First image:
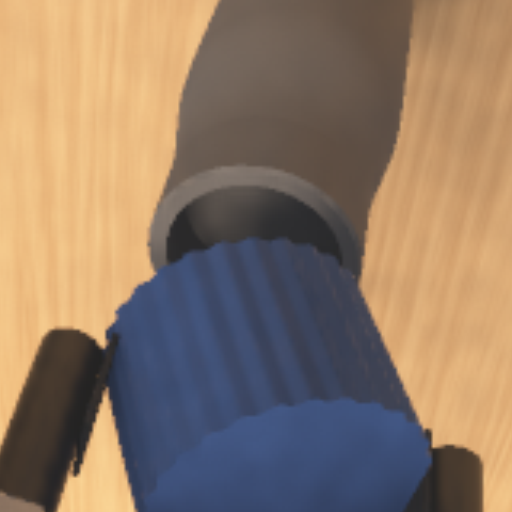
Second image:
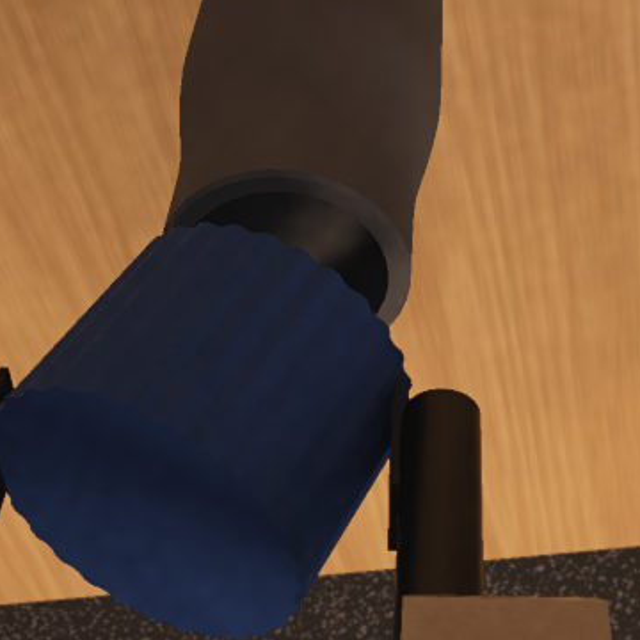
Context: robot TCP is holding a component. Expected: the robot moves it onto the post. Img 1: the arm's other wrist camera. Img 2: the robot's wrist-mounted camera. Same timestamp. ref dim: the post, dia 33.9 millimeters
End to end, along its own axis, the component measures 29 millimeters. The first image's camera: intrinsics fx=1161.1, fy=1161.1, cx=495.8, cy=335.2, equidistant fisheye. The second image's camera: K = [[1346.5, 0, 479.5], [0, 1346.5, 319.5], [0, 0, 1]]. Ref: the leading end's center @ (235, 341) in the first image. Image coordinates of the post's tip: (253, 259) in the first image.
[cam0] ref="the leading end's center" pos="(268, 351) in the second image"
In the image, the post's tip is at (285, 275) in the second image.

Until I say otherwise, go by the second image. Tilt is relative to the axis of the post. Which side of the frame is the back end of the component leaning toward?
Left
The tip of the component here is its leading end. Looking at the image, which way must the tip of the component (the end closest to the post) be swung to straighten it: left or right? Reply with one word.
left
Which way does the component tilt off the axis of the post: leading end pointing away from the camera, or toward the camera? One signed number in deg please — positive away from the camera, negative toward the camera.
-6
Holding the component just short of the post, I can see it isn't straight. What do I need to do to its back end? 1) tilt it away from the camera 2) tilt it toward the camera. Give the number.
2
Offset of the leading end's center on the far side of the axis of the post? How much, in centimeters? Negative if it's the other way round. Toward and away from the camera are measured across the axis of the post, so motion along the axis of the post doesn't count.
-0.17
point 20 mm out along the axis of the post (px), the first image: (232, 346)
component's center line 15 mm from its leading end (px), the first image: (261, 419)
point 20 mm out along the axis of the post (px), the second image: (269, 379)
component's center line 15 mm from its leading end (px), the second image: (206, 434)
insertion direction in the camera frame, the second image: [-0.01, -0.67, 0.75]
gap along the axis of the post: 1.69 cm
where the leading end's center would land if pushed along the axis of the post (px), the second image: (282, 265)
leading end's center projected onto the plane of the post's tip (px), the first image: (252, 268)
